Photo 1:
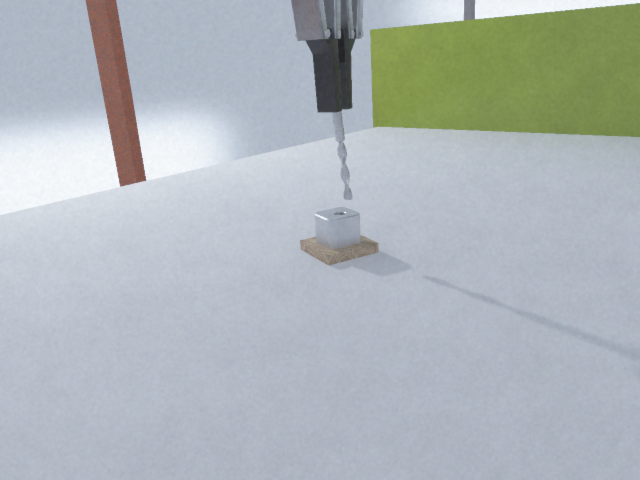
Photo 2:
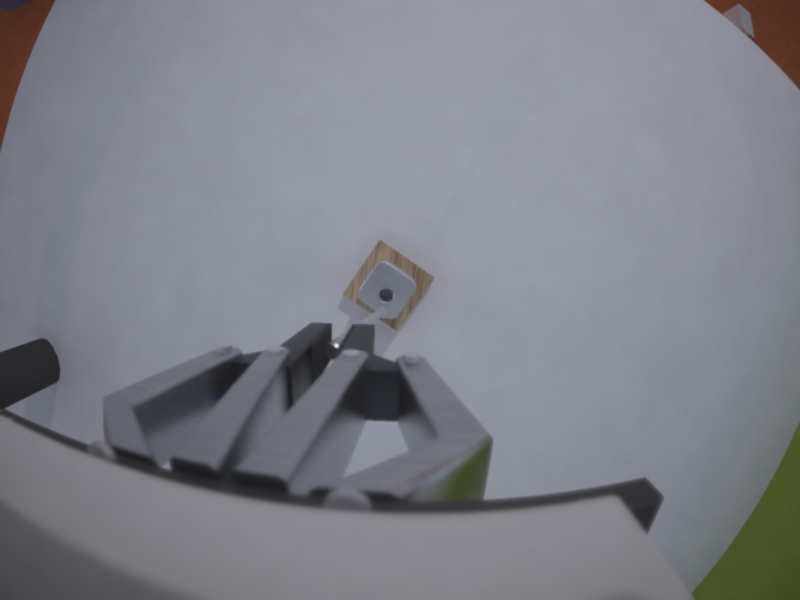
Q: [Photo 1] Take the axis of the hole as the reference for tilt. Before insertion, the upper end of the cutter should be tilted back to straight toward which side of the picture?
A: Right
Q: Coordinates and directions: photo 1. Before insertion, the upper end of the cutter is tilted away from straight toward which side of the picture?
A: Left
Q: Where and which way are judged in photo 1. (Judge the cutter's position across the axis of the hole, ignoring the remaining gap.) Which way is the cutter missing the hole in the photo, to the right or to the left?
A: It's missing it to the right.
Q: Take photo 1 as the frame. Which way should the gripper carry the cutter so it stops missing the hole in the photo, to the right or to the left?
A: It should carry it to the left.
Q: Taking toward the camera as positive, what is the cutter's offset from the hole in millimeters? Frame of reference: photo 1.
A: 4.2 mm
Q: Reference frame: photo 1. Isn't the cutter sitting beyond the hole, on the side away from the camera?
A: No
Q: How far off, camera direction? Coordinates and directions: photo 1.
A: 4.2 mm too close to the camera.
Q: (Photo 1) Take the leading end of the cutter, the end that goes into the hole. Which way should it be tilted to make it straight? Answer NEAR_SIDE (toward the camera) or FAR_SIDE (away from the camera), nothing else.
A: NEAR_SIDE
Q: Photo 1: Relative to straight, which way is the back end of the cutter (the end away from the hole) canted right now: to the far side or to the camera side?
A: Camera side
